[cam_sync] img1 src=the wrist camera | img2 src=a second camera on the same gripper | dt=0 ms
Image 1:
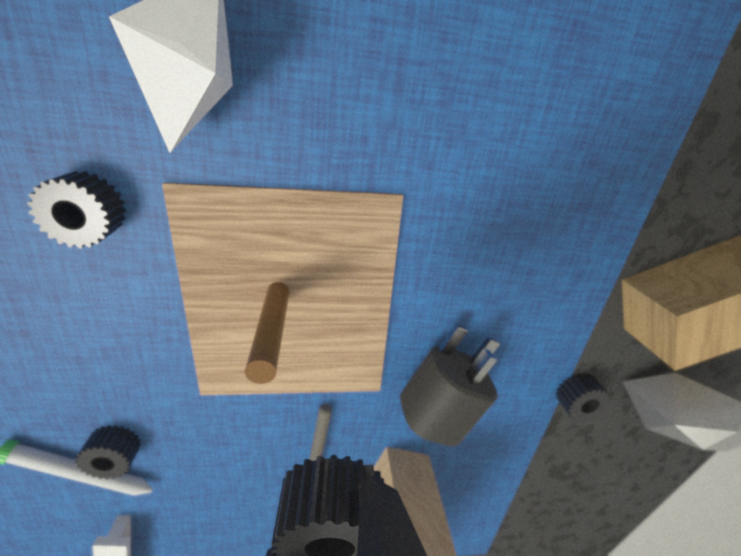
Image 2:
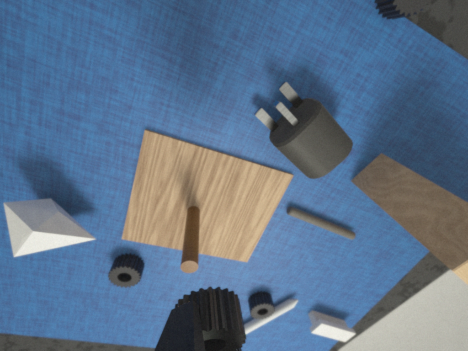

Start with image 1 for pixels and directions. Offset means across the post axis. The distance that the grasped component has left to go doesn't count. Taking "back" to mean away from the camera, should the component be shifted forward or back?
forward
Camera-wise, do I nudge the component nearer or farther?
nearer
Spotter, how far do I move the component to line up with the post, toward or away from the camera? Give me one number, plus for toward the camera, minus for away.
+1 mm
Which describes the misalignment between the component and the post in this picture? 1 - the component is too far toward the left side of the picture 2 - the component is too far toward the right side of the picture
2
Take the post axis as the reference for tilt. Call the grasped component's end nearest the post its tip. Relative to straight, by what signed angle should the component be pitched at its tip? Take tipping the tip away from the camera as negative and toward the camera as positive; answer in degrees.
-5°
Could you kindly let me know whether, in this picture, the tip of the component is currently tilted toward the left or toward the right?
The tip is tilted toward the right.
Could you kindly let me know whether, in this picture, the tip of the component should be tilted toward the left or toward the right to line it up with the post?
The tip should be tilted toward the left.
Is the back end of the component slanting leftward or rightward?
It slants leftward.
